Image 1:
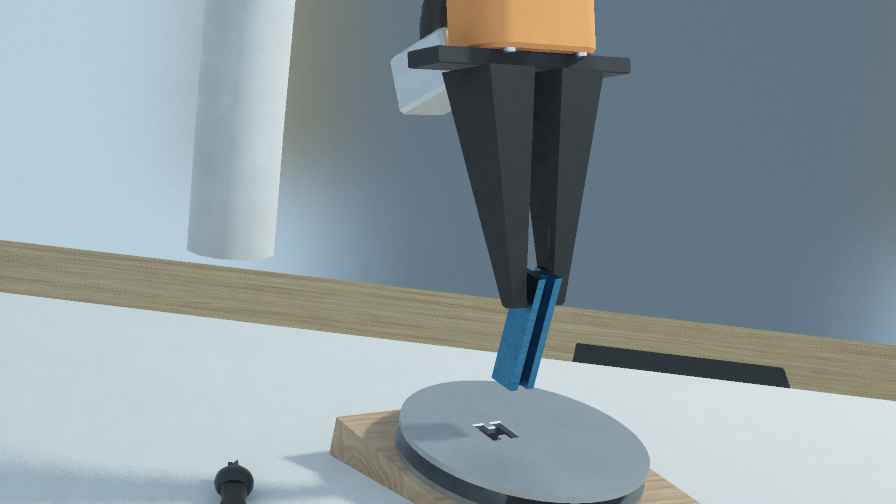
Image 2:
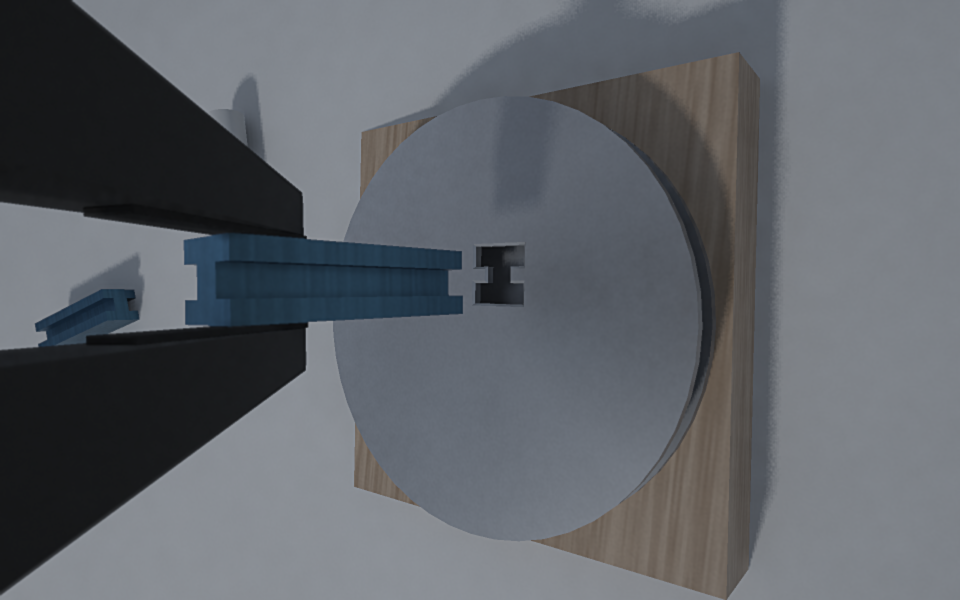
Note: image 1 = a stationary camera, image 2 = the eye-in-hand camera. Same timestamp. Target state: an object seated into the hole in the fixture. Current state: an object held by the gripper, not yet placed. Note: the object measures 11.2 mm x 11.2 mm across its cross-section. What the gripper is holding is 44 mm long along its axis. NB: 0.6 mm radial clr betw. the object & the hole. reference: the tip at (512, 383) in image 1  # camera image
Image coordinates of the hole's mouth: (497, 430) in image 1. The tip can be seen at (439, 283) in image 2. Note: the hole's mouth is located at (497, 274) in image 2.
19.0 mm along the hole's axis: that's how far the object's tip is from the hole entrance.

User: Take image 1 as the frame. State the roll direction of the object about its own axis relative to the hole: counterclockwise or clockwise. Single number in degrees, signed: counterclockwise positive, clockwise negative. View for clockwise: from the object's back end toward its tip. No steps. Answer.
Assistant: 2
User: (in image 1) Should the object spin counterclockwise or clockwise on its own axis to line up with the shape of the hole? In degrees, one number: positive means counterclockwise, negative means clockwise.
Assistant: -2
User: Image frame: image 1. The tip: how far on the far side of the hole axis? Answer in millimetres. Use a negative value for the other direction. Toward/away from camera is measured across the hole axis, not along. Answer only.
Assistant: 2
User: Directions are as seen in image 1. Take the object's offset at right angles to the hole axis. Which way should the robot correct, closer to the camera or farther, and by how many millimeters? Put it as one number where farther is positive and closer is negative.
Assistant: -2 mm
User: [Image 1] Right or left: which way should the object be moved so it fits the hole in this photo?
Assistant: left
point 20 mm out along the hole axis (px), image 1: (507, 381)
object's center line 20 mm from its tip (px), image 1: (525, 333)
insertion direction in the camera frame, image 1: [-0.18, 0.93, 0.31]
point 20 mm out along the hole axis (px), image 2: (435, 270)
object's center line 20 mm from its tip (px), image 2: (353, 282)
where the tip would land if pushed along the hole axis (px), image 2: (497, 286)
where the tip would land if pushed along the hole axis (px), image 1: (502, 429)
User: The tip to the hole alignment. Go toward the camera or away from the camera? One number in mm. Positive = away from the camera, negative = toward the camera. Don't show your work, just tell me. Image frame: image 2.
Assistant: 0
